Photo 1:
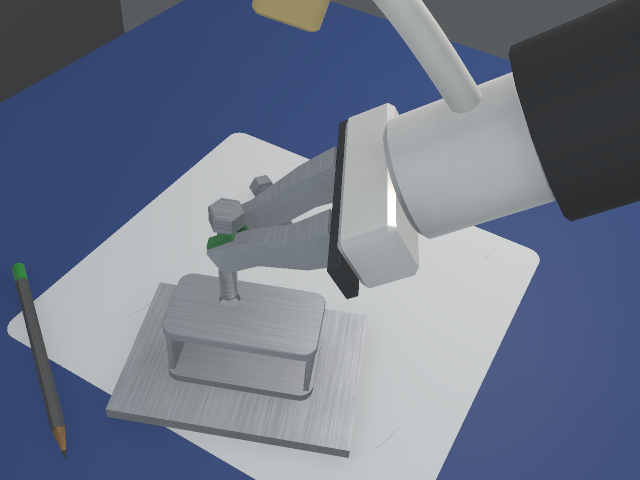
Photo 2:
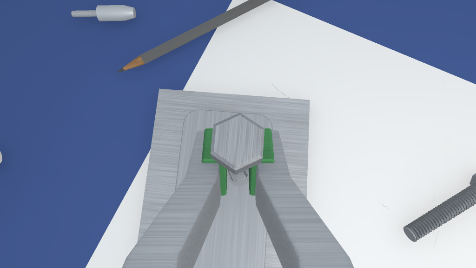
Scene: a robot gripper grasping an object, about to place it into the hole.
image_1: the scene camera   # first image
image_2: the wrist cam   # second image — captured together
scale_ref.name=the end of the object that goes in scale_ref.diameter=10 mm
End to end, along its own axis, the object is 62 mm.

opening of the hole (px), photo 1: (229, 298)
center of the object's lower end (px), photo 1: (228, 294)
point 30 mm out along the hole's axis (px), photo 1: (228, 260)
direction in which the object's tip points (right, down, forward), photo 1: [-0.07, 0.72, 0.69]
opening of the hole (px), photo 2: (239, 174)
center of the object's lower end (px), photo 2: (237, 171)
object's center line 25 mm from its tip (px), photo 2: (237, 162)
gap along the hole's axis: 5 mm
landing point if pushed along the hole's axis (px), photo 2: (237, 173)
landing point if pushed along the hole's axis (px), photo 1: (228, 299)
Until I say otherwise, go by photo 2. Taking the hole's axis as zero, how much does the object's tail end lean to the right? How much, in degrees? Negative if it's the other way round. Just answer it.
0
